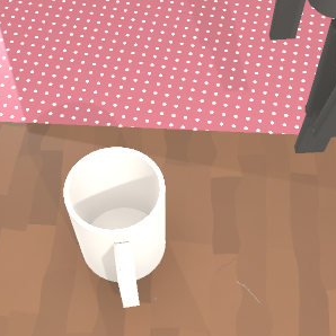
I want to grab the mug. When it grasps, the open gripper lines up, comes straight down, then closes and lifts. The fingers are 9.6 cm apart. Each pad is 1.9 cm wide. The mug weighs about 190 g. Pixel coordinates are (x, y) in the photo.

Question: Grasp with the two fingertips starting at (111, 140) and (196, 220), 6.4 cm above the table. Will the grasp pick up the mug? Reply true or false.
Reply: false
